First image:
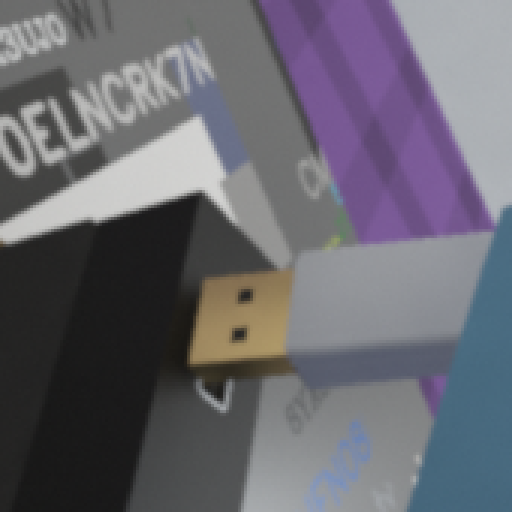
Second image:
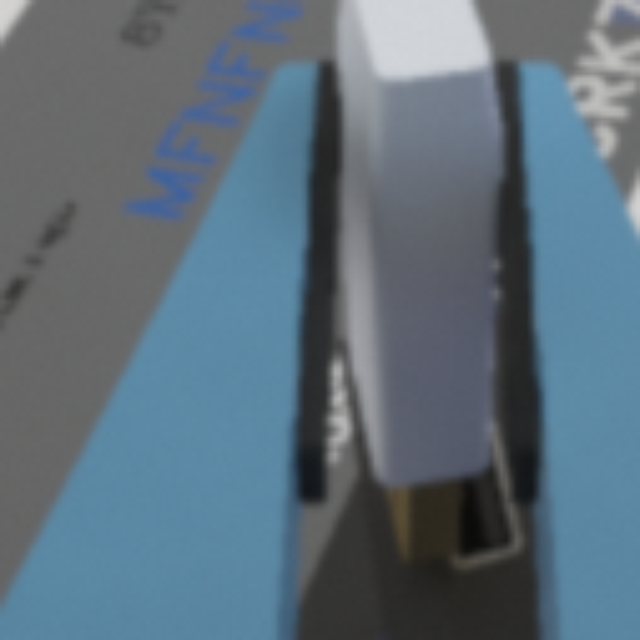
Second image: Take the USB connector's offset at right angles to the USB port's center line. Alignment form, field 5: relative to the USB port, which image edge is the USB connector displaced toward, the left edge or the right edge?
Left edge
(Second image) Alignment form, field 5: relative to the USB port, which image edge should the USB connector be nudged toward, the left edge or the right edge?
Right edge
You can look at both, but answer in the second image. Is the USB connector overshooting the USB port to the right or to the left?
left
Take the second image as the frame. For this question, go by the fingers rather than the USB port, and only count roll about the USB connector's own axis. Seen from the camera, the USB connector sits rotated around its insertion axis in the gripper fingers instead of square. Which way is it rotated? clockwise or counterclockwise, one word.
counterclockwise
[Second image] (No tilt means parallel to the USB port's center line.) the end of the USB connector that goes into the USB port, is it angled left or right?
left
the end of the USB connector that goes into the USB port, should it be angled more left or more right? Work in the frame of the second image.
right
